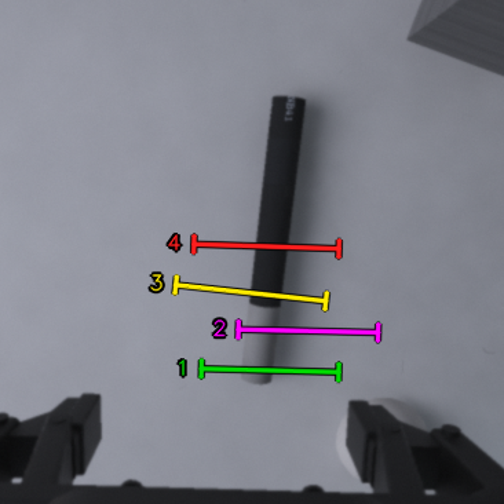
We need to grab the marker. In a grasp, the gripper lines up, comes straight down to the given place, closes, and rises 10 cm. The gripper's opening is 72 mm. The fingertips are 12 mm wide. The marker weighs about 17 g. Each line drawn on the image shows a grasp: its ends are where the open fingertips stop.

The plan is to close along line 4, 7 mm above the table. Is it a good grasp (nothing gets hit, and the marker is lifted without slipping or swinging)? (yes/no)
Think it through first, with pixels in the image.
Open fingertips: [194, 244] and [338, 248]
Way in: clear.
The fingers overlap it by 9 mm from their tips.
Width at the pads: 16 mm
Once gripped, the pads press on it head-on.
Weight: about 17 g
Center of mass: [271, 245], 0 mm horizontally from the middle of where it's gripped
The pads can hold that.
Answer: yes
